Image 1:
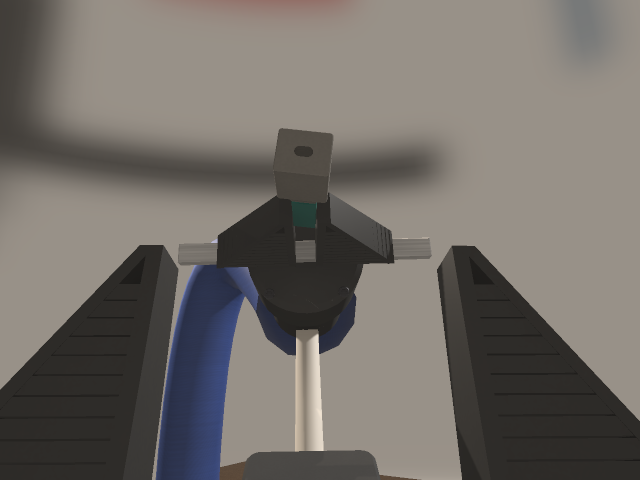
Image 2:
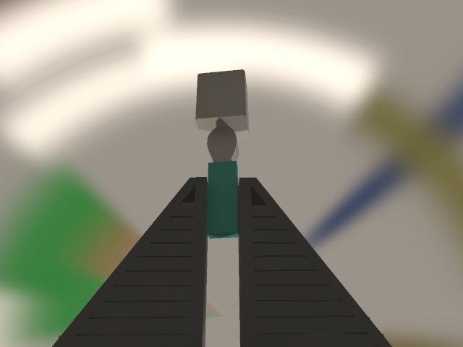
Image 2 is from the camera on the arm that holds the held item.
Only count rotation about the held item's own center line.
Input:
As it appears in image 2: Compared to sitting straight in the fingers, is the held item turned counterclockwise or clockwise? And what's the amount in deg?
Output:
8° counterclockwise
